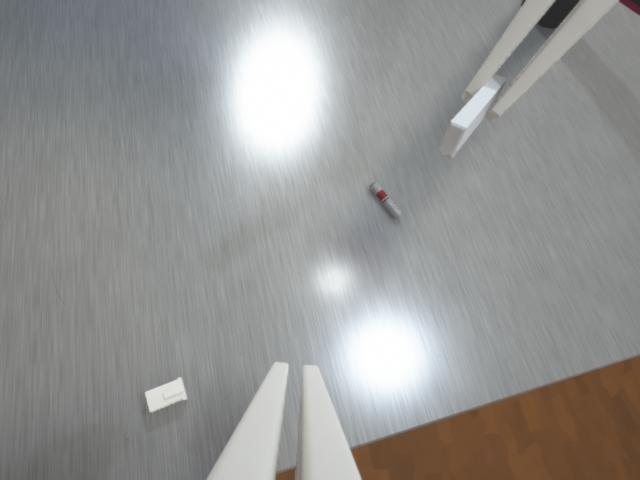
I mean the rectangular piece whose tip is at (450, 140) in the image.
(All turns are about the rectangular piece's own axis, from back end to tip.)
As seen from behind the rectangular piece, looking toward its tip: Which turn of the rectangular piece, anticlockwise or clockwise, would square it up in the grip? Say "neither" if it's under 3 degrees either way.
anticlockwise
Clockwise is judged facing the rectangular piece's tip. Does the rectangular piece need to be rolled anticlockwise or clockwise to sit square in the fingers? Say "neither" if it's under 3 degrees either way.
clockwise
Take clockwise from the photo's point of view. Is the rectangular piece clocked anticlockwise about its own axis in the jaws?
yes
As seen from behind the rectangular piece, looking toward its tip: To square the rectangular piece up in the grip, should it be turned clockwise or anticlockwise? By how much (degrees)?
anticlockwise, 15 degrees
